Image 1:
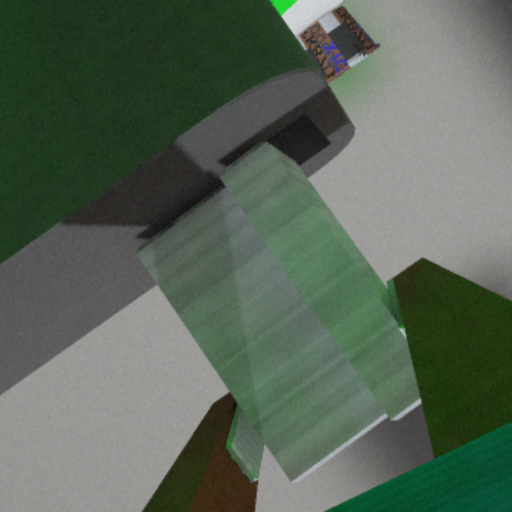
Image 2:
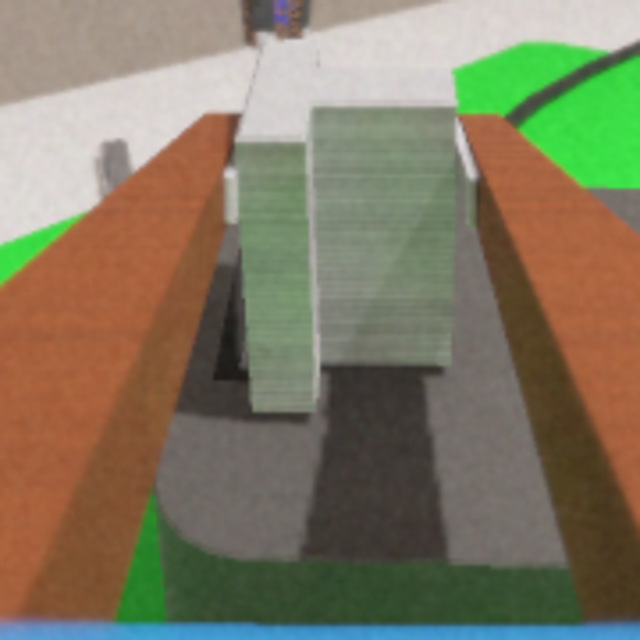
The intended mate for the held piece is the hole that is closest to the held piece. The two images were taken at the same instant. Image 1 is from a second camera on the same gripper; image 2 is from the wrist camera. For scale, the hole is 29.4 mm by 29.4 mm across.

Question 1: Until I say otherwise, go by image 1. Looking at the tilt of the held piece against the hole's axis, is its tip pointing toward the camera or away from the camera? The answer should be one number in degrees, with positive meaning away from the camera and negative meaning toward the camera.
-2

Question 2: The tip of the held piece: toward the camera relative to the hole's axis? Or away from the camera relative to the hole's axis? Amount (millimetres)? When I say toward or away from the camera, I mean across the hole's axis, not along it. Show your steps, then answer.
Image 1: tip at (212, 199), hole at (245, 182)
Image 2: tip at (356, 342), hole at (327, 303)
Let g be the gap along the axis, d the offset away from image 1's camera, and s the offset to the right in image 1
s ≈ -5.8 mm
In image 1 it looks -0.6 mm out along the axis: 0.98 g + 0.21 d = -0.6
In image 2 it looks -5.1 mm out along the axis: 0.74 g + 0.66 d + 0.14 s = -5.1
Solving: g = 1.0 mm, d = -7.6 mm
Final answer: Toward, 7.6 mm

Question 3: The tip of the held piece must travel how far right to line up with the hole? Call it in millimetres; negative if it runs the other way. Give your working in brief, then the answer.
Tip at (212, 199), hole at (245, 182)
Gap along the axis ≈ 1.0 mm
Pushed straight in, it lands at (208, 193)
Its miss has a component of 37.3 px left
Scale that way ≈ 6.41 px/mm
Offset = 37.3 / 6.41 = 5.8 mm
Final answer: 5.8

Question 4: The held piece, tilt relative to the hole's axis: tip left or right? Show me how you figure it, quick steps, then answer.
Tip at (212, 199)
30 mm back along its center line: (327, 364)
If it were straight, that would be at (322, 368)
The difference has a component of 6.1 px right
At about 6.91 px/mm, that's 6.1 / 6.91 = 0.9 mm
Its rear end leans asin(0.9 / 30) = 2° that way, so its tip points left
Final answer: Left
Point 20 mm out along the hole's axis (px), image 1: (314, 285)
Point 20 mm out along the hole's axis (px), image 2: (326, 190)
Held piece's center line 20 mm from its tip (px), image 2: (354, 221)
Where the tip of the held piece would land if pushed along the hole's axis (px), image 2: (356, 348)

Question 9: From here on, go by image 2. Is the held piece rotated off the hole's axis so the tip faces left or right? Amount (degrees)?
Right, 1°

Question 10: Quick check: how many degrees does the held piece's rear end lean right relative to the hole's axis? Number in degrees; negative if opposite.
-1
